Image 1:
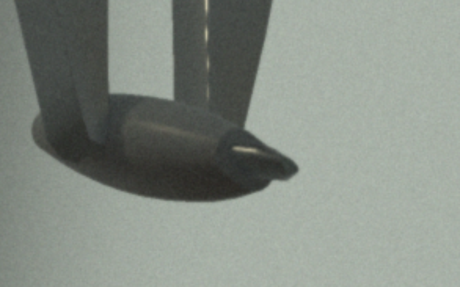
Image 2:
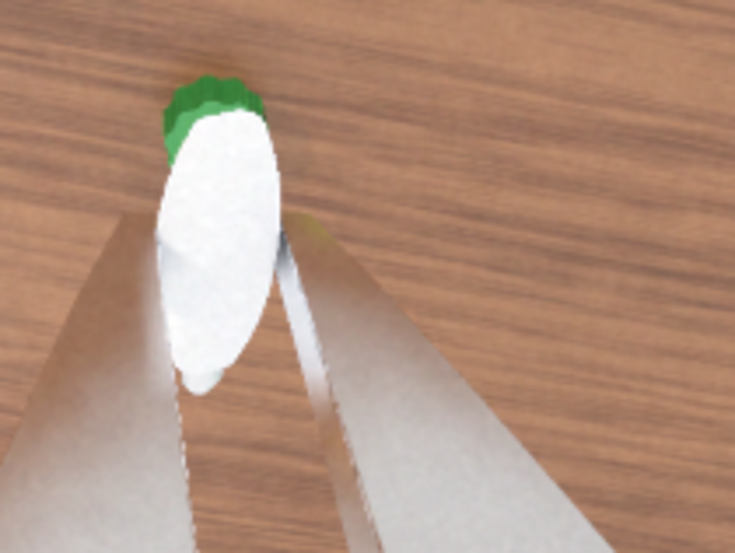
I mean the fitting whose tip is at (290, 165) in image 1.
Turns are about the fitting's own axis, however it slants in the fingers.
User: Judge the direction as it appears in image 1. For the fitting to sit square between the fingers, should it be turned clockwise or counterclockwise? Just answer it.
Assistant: counterclockwise

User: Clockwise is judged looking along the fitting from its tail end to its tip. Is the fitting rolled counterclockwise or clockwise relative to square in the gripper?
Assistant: counterclockwise
